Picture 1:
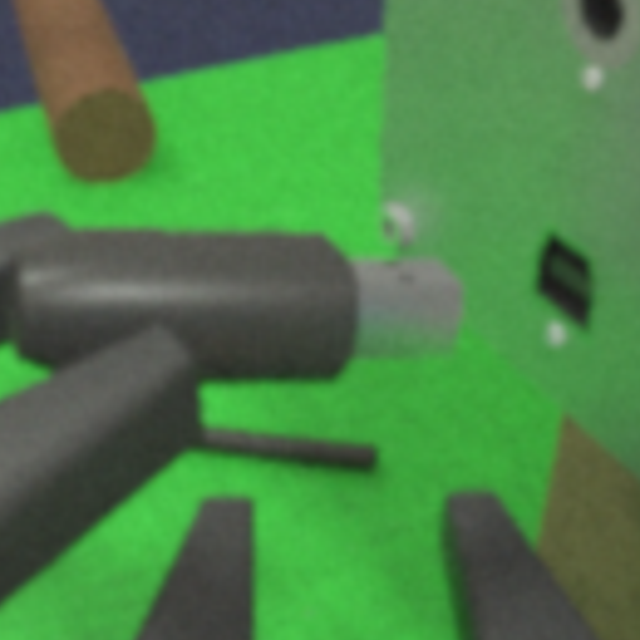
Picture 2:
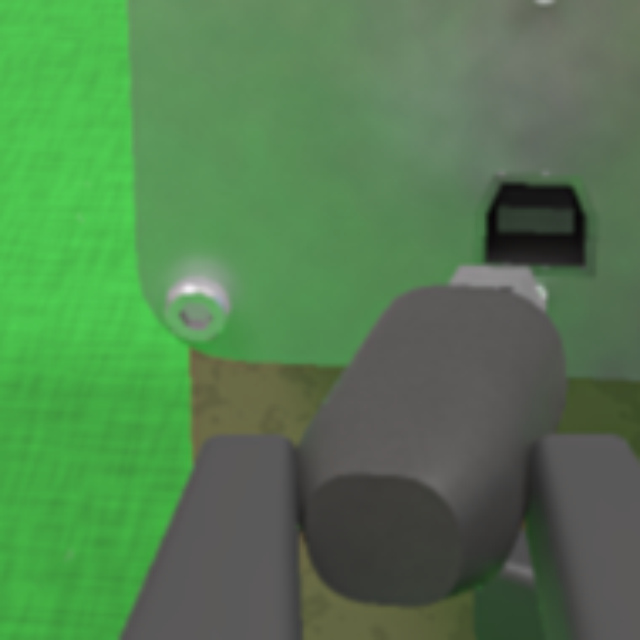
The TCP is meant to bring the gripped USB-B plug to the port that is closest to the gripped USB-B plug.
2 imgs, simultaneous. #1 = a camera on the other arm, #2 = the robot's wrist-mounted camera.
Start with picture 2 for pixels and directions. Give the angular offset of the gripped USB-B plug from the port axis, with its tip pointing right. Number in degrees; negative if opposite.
10
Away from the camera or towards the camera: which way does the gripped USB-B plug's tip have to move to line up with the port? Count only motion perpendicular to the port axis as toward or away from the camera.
Towards
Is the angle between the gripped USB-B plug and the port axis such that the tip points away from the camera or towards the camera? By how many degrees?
12° away
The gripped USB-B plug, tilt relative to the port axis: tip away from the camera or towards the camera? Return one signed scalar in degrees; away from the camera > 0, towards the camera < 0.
12
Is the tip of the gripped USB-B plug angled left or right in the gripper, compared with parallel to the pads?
Right
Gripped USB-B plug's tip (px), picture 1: (443, 304)
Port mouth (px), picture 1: (565, 279)
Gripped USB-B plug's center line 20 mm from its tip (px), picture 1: (248, 306)
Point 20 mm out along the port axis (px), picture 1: (398, 337)
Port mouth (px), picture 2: (535, 224)
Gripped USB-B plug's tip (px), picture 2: (497, 309)
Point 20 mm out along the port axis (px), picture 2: (544, 353)
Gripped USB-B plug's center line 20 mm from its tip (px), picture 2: (449, 405)
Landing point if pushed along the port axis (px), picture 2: (495, 232)
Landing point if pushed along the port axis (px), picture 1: (543, 270)
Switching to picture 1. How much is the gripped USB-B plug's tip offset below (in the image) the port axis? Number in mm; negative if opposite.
-1.6
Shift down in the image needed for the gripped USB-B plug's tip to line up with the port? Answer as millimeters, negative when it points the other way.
1.6
